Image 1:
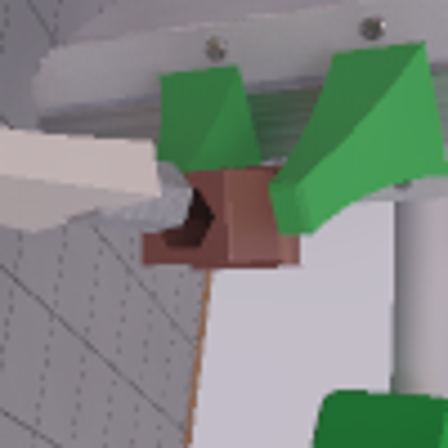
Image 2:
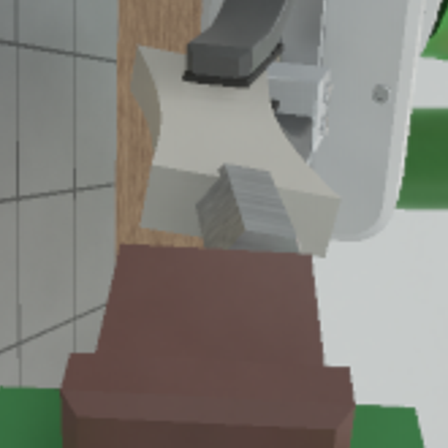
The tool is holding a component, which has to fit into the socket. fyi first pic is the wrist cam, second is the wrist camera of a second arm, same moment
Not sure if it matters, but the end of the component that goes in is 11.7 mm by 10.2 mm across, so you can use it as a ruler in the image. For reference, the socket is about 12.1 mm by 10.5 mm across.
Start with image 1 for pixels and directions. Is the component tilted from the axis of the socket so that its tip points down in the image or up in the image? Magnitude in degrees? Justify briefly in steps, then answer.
Tip at (164, 198)
30 mm back along its center line: (48, 182)
If it were straight, that would be at (67, 195)
The difference has a component of 13.1 px up in the image
At about 6.91 px/mm, that's 13.1 / 6.91 = 1.9 mm
Its back end leans asin(1.9 / 30) = 4° that way, so its tip points down in the image
Answer: 4° down
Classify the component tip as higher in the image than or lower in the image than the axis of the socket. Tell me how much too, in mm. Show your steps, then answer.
Tip at (164, 198), socket at (183, 218)
Gap along the axis ≈ 16.0 mm
Pushed straight in, it lands at (208, 199)
Its miss has a component of 19.1 px up in the image
Scale that way ≈ 5.82 px/mm
Offset = 19.1 / 5.82 = 3.3 mm
Answer: 3.3 mm higher
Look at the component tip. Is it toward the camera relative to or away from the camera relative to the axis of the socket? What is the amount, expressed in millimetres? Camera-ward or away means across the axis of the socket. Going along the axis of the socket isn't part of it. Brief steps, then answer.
Image 1: tip at (164, 198), socket at (183, 218)
Image 2: tip at (260, 274), socket at (212, 321)
Let g be the gap along the axis, d the offset away from image 1's camera, and s the offset downward in image 1
s ≈ -3.3 mm
In image 1 it looks 3.0 mm out along the axis: 0.46 g + 0.89 d + 0.01 s = 3.0
In image 2 it looks 5.4 mm out along the axis: 0.5 g - 0.06 d + 0.86 s = 5.4
Solving: g = 15.9 mm, d = -4.8 mm
Answer: 4.8 mm toward
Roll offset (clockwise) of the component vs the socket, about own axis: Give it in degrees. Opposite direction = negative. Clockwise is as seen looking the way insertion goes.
-9
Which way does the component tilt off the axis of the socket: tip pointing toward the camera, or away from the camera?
toward
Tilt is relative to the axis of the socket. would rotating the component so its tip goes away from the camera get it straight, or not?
yes
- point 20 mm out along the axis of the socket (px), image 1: (126, 218)
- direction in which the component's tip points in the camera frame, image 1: [0.63, 0.02, 0.78]
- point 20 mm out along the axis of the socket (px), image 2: (217, 232)
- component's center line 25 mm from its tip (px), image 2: (236, 198)
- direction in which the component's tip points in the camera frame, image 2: [0.11, 0.47, -0.88]
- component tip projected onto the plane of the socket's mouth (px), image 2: (262, 350)
